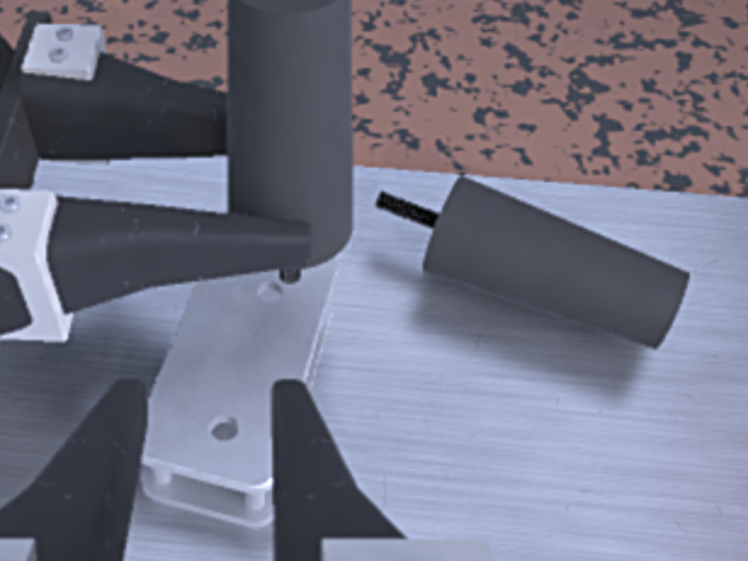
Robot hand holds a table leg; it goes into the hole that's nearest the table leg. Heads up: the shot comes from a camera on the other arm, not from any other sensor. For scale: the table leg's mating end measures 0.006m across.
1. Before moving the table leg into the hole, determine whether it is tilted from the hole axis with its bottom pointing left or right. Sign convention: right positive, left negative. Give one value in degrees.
+2

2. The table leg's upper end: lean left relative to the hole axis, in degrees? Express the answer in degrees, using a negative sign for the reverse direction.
+2

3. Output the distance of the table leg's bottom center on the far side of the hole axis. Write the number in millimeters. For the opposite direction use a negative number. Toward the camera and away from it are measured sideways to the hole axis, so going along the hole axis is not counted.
-0.2

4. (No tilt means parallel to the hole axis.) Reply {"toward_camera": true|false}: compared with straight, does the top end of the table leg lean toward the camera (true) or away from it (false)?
{"toward_camera": false}

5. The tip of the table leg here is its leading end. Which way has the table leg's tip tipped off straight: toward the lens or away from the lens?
Toward the lens, by 3°.

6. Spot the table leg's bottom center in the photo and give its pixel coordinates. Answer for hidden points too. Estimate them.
(290, 276)

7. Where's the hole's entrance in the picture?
(270, 292)

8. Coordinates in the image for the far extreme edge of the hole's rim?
(271, 281)

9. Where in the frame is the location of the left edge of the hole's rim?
(257, 291)

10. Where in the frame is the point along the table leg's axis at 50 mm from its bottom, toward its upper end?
(289, 133)

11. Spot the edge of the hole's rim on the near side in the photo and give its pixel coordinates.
(270, 302)

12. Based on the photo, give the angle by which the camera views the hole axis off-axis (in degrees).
36°

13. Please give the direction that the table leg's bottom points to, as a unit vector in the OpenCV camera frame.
[0.03, 0.66, 0.75]

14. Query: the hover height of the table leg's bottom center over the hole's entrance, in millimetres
7.9 mm

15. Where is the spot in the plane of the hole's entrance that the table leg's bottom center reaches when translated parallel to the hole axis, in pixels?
(289, 293)
